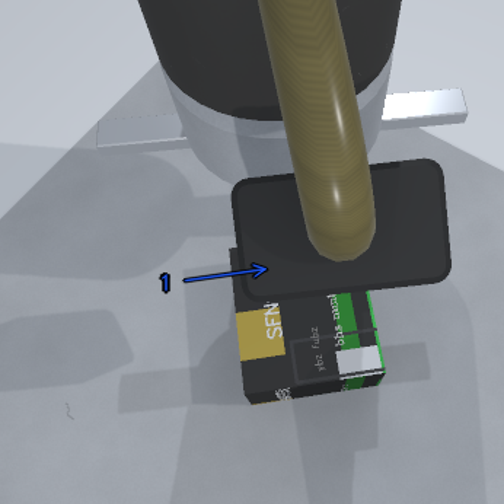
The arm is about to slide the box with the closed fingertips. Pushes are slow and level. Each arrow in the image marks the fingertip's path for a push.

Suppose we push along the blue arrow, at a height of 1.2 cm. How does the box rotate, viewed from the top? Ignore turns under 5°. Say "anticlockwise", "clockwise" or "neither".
clockwise
